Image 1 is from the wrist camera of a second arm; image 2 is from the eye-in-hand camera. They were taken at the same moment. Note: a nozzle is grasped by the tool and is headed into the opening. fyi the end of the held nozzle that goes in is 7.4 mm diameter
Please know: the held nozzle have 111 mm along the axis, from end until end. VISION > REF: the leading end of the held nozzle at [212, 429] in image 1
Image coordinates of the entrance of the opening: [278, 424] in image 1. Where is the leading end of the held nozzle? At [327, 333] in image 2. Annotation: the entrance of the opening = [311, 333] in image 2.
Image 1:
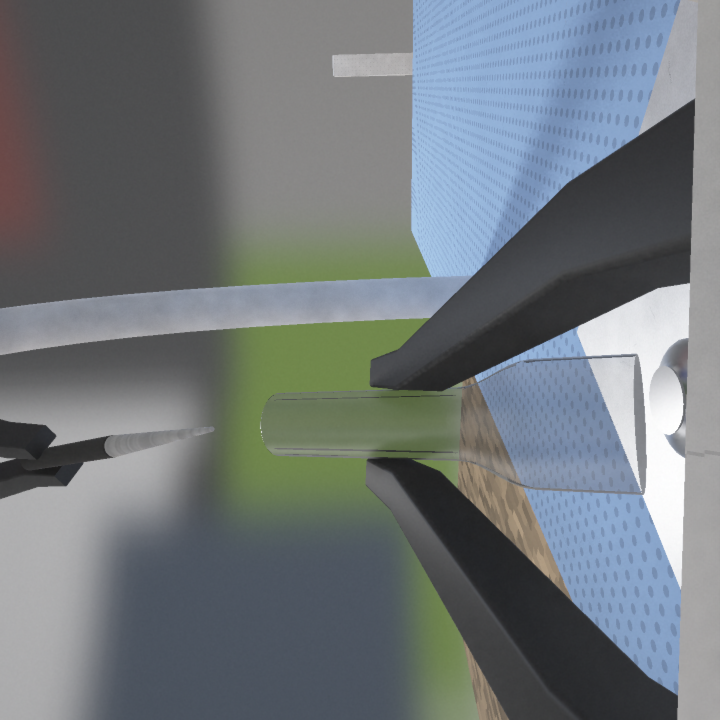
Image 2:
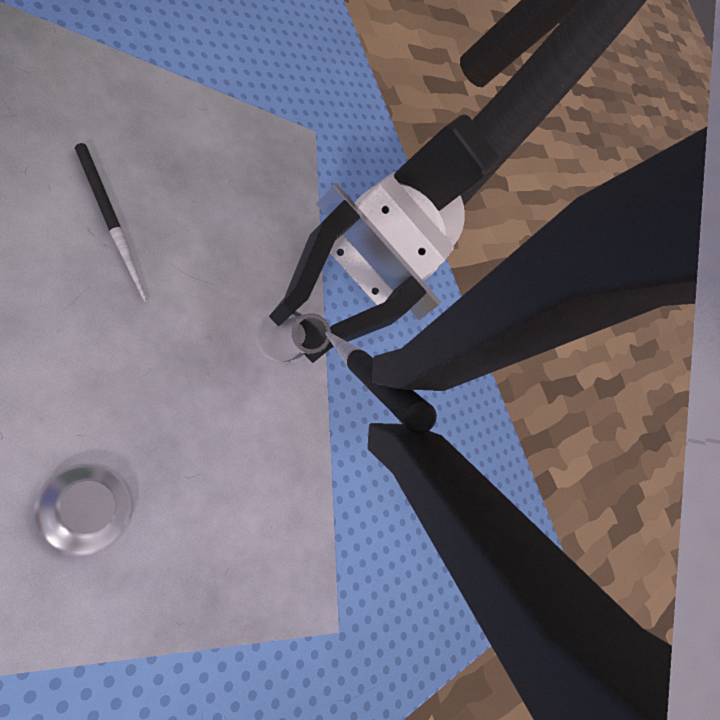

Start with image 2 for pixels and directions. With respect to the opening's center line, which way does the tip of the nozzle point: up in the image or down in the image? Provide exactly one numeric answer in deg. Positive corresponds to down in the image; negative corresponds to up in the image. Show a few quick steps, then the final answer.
Tip at [327, 333]
50 mm back along its center line: [357, 360]
If it were straight, that would be at [362, 330]
The difference has a component of 30.3 px down in the image
At about 3.19 px/mm, that's 30.3 / 3.19 = 9.5 mm
Its back end leans asin(9.5 / 50) = 11° that way, so its tip points up in the image
Answer: -11
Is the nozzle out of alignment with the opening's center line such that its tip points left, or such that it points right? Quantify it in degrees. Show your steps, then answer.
Tip at [327, 333]
50 mm back along its center line: [357, 360]
If it were straight, that would be at [362, 330]
The difference has a component of 3.9 px left
At about 3.07 px/mm, that's 3.9 / 3.07 = 1.3 mm
Its back end leans asin(1.3 / 50) = 1° that way, so its tip points right
Answer: 1° right
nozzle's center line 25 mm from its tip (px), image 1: [160, 438]
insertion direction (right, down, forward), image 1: [0.88, -0.05, -0.47]
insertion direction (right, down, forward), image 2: [-0.27, -0.02, 0.96]
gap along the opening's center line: 22.7 mm
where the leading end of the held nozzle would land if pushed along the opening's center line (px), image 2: [315, 333]
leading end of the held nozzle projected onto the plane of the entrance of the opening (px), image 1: [276, 429]
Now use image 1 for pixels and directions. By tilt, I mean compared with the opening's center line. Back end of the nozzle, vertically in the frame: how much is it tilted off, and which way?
7°, down
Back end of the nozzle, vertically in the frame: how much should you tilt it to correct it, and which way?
7°, up
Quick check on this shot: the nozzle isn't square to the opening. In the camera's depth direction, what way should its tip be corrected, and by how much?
Away from the camera, 9°
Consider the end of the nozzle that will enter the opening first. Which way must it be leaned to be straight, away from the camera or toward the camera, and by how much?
Away from the camera, 9°
